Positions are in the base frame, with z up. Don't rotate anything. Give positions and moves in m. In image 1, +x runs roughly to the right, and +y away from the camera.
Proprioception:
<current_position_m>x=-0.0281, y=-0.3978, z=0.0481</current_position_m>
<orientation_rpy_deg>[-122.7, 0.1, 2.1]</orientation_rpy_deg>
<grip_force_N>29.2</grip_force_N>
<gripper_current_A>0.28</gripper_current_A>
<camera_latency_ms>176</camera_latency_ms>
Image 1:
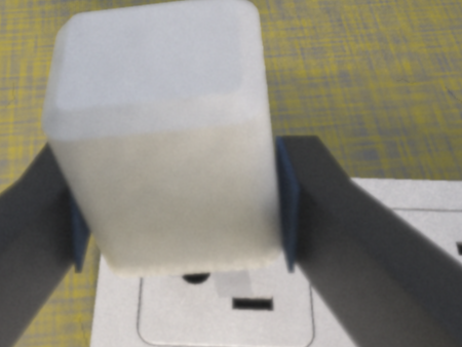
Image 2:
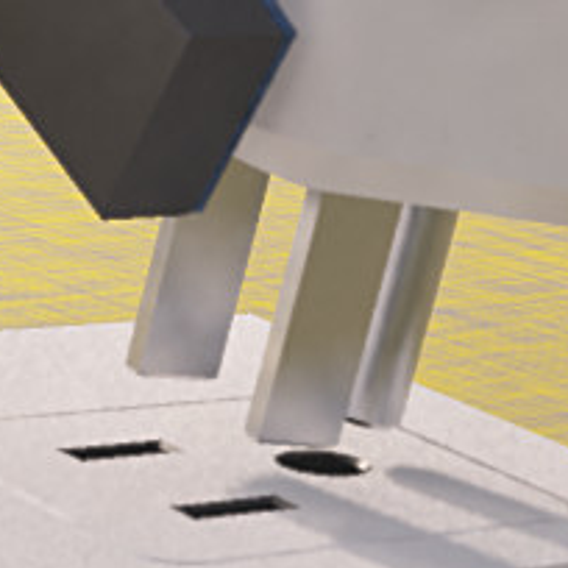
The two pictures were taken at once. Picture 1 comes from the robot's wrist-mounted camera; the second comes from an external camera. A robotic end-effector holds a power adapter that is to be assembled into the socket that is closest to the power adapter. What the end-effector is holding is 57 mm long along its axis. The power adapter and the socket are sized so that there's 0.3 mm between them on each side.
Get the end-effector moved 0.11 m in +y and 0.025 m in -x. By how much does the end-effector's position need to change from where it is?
x=-0.0250, y=0.1100, z=0.0000
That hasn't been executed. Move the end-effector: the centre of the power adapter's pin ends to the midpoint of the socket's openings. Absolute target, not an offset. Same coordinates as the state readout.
x=-0.0245, y=-0.3973, z=0.0450
